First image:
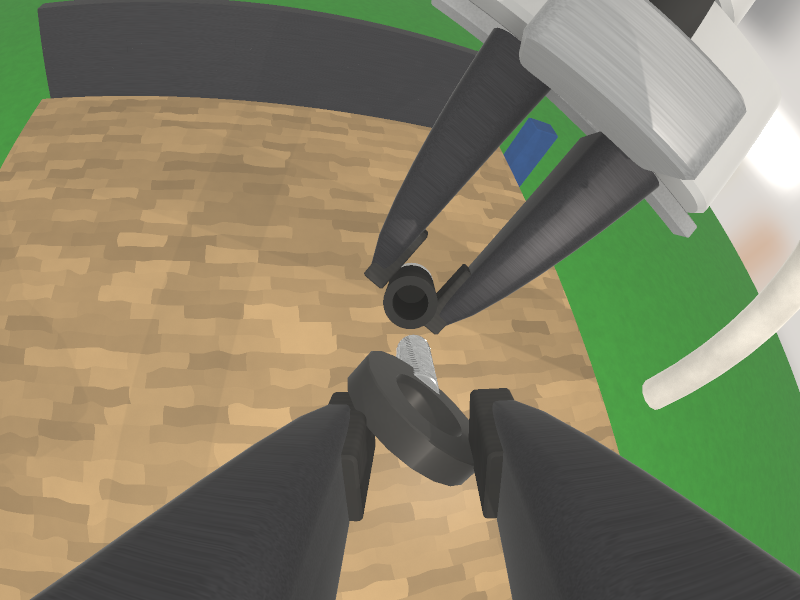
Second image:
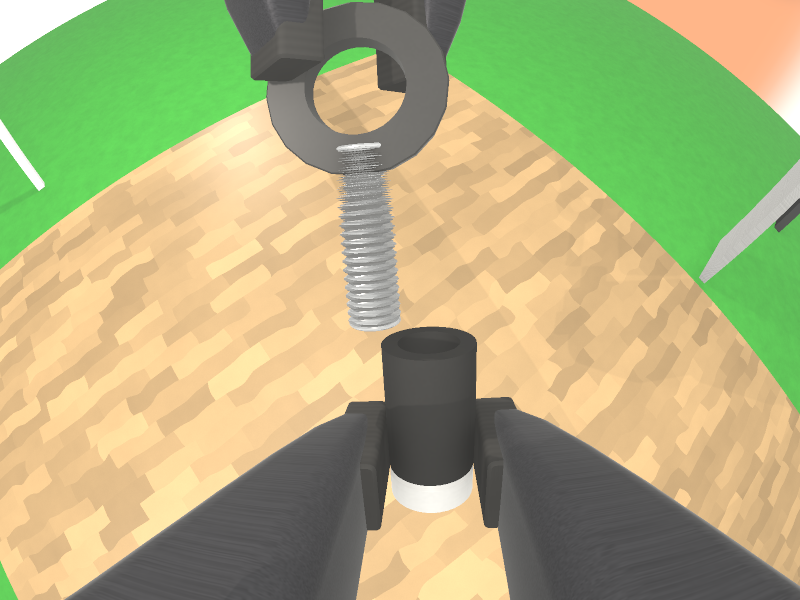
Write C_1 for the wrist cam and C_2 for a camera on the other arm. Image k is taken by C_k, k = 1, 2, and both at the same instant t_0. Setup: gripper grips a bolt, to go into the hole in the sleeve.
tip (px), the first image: (413, 350)
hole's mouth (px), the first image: (410, 302)
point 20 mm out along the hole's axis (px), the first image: (409, 321)
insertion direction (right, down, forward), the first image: [0.04, -0.21, 0.98]
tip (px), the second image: (375, 322)
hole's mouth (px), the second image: (428, 341)
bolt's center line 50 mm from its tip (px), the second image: (354, 47)
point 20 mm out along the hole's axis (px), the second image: (424, 217)
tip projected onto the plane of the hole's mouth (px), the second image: (375, 324)
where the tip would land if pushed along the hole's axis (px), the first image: (413, 349)
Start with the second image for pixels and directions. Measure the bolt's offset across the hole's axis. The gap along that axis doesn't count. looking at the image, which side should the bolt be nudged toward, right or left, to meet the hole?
right
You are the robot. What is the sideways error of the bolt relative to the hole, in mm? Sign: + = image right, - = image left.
-9.1 mm
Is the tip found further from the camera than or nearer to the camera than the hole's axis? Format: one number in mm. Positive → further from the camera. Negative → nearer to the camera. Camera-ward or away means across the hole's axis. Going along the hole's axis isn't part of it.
10.7
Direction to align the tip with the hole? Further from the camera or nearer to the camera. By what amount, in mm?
nearer, 10.7 mm
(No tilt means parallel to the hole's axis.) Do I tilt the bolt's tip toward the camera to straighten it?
Yes.
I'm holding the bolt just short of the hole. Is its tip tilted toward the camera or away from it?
Away from the camera.
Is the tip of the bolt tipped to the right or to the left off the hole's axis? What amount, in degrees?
right, 1°
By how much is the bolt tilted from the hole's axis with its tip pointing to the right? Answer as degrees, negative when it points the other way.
1
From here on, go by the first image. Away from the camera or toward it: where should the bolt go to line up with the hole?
Toward it
